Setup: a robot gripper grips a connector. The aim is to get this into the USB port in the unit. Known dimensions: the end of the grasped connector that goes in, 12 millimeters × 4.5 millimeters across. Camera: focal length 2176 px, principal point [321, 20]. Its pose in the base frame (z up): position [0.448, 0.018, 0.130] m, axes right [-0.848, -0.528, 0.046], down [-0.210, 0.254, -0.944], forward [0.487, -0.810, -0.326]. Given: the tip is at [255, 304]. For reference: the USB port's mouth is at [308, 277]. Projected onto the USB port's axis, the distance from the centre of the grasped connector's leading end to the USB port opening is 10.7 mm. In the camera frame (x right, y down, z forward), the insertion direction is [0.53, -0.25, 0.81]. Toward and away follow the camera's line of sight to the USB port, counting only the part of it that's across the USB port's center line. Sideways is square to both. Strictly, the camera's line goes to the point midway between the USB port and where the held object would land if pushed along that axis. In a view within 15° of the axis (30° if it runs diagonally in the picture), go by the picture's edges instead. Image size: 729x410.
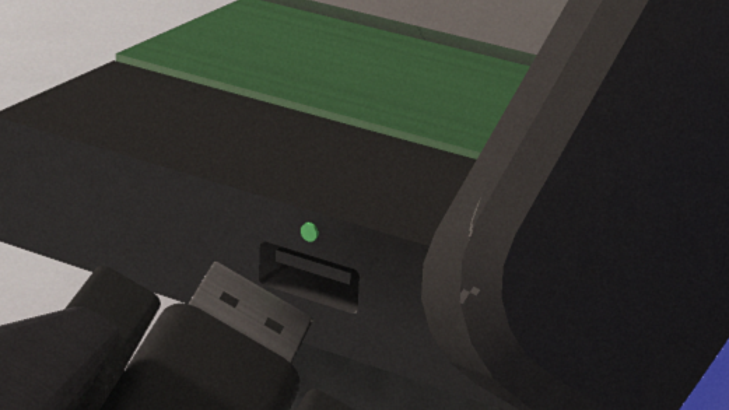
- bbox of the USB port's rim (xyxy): [258, 239, 359, 315]
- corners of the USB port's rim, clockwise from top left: [260, 239], [359, 270], [357, 315], [258, 283]
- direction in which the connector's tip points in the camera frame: [0.22, -0.32, 0.92]
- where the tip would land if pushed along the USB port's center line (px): [309, 269]
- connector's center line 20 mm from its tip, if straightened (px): [141, 378]
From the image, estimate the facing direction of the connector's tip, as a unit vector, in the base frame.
[0.33, -0.94, 0.01]
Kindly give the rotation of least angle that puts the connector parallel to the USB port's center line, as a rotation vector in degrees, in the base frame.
[1, 0, -20]
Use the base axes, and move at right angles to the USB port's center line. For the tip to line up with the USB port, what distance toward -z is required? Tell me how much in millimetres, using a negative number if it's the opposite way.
1
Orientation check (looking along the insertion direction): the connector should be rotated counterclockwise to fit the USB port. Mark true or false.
True
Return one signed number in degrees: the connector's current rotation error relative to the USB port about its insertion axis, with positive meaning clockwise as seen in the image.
25
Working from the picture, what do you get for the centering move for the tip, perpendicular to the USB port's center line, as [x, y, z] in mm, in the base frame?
[0.1, 0.0, -1.0]
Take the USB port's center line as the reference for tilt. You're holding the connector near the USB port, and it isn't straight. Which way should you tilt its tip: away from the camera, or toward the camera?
toward
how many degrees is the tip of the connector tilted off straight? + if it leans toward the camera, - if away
-14°
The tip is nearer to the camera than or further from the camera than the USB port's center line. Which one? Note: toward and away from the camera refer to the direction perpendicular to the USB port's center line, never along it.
nearer
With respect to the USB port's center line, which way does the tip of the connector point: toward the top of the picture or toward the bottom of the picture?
up
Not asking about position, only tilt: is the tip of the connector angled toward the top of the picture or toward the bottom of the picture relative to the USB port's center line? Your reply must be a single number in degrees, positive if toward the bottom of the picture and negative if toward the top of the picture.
-14
